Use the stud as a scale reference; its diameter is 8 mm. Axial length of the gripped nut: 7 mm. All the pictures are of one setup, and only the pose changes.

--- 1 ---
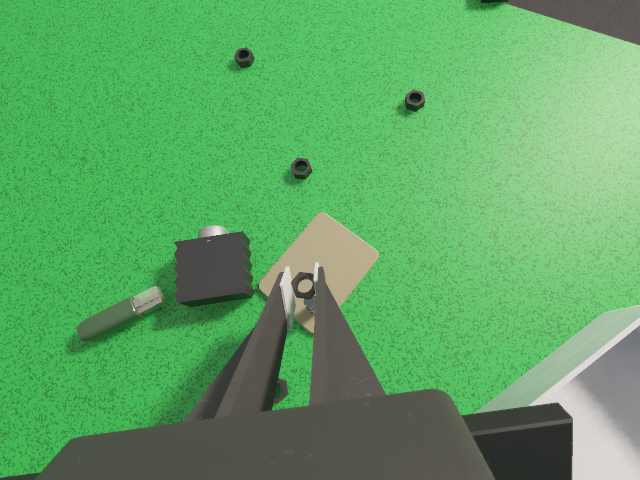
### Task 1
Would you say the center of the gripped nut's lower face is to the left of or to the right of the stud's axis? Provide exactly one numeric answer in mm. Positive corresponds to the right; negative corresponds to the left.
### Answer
-2.2

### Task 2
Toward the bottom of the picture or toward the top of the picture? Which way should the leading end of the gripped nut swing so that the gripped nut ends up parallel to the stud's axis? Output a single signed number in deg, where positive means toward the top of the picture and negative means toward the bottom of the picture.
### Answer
2

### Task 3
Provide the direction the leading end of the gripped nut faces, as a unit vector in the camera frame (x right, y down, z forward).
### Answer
[0.08, 0.35, 0.93]

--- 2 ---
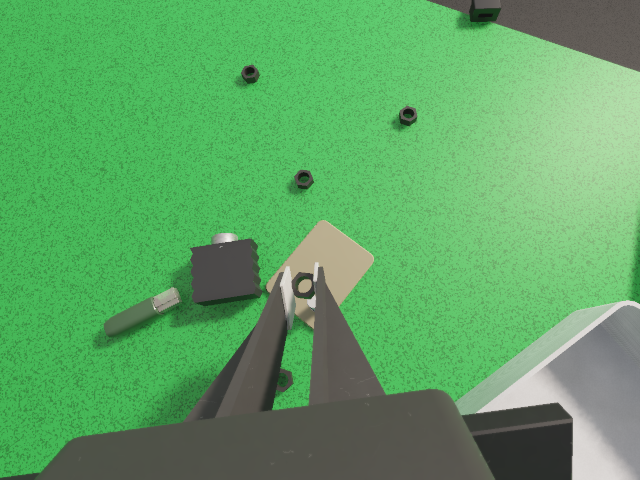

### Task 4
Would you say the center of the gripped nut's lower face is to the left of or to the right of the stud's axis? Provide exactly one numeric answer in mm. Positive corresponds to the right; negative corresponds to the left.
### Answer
-0.8

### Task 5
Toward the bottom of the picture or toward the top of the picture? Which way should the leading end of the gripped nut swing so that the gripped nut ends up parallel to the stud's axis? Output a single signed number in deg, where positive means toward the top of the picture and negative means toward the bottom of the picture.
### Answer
3

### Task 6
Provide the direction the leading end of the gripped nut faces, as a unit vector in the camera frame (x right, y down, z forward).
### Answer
[0.15, 0.33, 0.93]

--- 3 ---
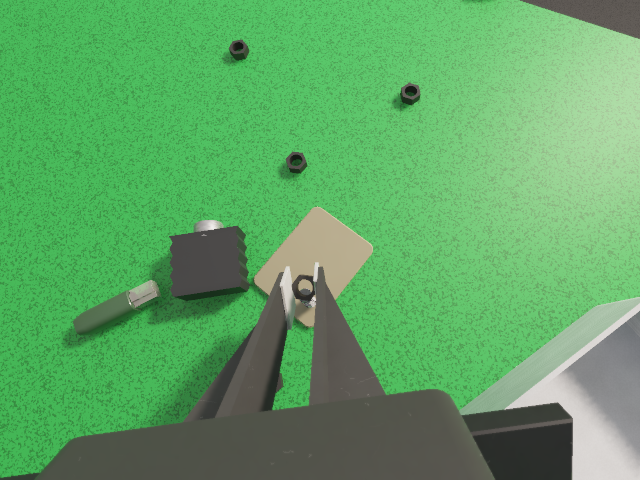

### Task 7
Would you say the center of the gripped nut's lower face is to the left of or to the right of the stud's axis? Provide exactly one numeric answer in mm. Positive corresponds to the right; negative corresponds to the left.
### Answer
1.2

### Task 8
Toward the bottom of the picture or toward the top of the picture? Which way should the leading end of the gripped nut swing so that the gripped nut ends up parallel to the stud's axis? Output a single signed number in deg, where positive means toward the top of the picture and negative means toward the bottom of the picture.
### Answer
-15

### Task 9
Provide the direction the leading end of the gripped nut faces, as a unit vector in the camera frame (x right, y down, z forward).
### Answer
[0.09, 0.03, 1.00]

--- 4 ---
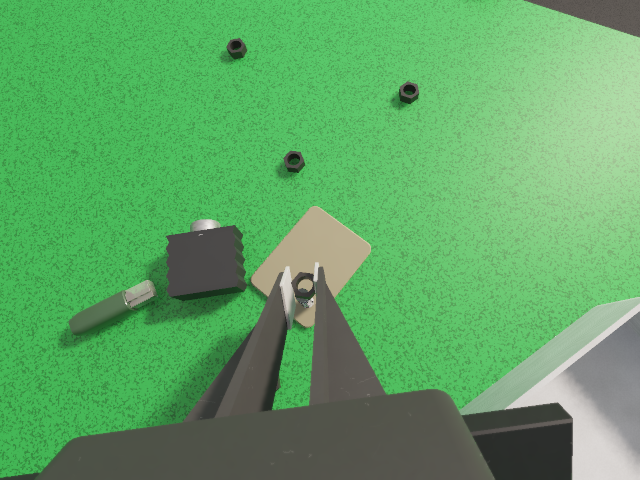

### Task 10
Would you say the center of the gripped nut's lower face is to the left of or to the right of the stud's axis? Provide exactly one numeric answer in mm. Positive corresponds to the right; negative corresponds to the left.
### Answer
2.3

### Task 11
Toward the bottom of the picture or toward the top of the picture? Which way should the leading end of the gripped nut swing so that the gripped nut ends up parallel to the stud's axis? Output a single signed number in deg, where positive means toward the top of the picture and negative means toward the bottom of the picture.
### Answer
3

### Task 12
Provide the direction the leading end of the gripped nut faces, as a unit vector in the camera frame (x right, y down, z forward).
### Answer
[0.05, 0.34, 0.94]
